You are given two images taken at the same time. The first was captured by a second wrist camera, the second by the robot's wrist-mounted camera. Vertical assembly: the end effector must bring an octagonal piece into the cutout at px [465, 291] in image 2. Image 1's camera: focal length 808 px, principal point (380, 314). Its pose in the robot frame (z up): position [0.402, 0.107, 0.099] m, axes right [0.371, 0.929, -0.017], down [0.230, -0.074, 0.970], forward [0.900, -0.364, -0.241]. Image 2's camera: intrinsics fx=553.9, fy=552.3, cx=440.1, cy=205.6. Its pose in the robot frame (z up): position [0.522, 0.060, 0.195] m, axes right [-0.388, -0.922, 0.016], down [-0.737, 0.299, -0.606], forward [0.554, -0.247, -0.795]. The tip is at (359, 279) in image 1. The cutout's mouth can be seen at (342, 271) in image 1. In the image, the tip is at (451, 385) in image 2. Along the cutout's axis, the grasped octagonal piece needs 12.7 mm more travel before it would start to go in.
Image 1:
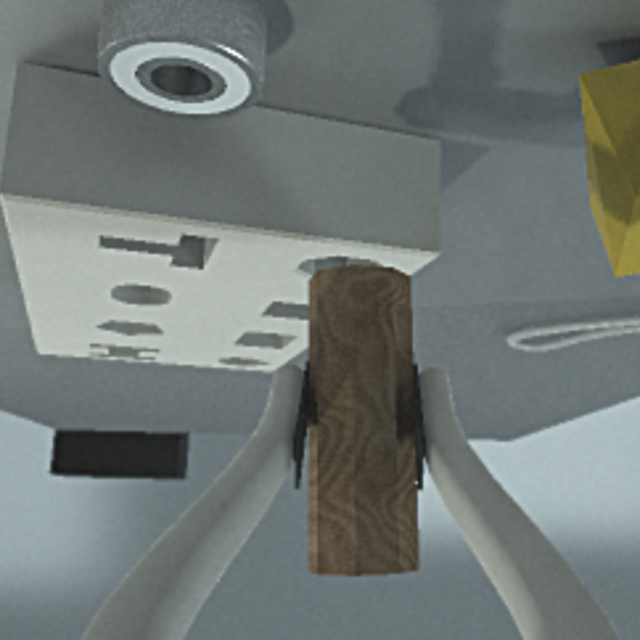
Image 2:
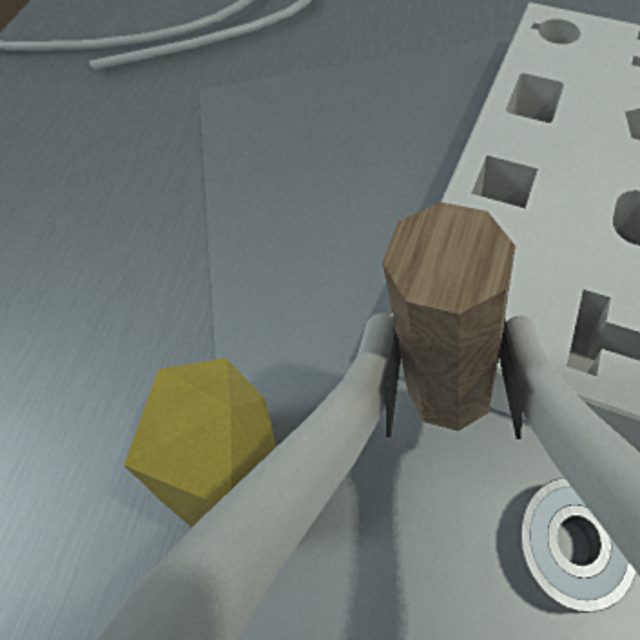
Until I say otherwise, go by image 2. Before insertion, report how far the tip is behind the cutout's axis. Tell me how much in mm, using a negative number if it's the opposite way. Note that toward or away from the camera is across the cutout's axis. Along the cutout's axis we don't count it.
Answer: -36.1

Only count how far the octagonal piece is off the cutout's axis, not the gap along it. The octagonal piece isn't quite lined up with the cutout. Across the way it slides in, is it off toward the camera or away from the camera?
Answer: toward

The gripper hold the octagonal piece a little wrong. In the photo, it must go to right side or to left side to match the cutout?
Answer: Right side

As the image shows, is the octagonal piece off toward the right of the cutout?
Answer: No

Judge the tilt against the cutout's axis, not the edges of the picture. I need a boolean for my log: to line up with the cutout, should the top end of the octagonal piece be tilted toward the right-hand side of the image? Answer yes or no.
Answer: yes

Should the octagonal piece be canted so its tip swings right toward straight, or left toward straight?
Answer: Left

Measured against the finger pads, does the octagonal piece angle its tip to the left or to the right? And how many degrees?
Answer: Right, 2 degrees
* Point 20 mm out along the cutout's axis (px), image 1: (340, 341)
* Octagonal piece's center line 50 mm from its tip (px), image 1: (362, 498)
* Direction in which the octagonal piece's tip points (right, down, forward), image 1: [-0.02, -0.97, 0.22]
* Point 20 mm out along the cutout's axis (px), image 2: (468, 259)
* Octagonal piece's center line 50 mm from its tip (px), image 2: (450, 295)
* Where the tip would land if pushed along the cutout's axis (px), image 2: (450, 400)
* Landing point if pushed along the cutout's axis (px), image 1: (360, 227)

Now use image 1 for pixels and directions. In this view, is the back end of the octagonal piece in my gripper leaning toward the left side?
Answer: No

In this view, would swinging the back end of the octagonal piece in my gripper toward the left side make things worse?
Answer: No
